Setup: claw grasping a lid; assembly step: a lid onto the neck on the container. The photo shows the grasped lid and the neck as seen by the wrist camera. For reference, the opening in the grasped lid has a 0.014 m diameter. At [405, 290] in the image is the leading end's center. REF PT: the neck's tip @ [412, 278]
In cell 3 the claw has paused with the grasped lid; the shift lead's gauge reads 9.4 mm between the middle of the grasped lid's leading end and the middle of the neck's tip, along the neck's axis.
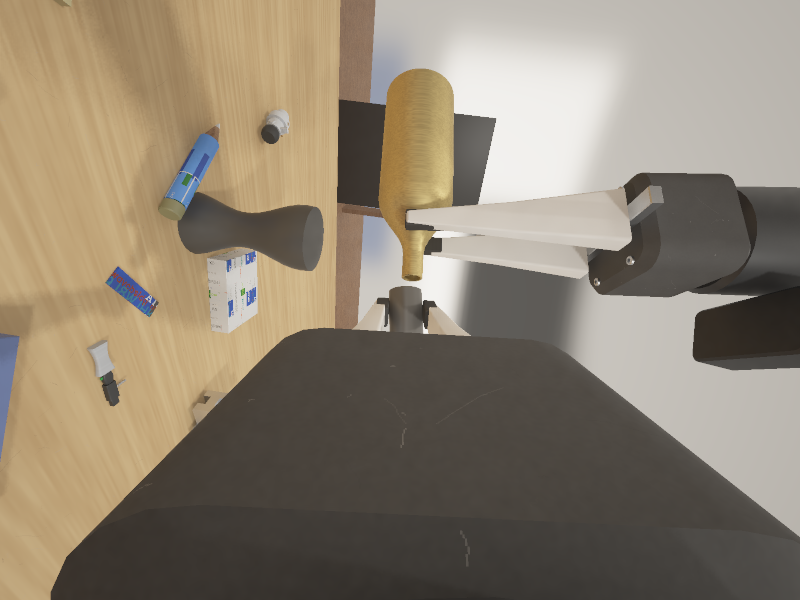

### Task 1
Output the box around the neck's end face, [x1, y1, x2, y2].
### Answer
[401, 274, 422, 281]
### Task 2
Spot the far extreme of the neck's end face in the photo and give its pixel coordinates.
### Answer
[411, 281]
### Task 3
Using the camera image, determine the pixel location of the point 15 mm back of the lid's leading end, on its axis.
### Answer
[405, 316]
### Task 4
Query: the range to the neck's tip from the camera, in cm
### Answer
19.7 cm
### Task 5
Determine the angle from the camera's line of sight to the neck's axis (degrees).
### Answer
70
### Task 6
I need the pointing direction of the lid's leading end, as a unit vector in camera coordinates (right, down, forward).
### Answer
[-0.02, -0.96, 0.27]
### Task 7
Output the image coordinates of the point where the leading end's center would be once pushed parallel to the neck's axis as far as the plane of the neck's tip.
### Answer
[406, 275]
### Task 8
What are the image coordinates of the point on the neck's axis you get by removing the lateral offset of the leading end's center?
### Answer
[411, 293]
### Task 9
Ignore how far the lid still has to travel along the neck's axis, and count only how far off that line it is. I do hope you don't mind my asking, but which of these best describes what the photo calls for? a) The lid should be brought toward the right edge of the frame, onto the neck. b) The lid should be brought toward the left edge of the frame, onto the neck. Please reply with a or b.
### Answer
a
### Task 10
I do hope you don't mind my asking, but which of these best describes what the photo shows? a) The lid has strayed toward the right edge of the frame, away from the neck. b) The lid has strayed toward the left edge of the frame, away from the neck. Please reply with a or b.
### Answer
b
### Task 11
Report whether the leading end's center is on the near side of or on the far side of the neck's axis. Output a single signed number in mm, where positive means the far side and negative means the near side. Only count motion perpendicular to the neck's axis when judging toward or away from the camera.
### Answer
-4.4
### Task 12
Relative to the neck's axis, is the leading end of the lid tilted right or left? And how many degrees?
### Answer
4° left
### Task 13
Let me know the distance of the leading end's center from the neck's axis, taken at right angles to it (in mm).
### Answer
5.7
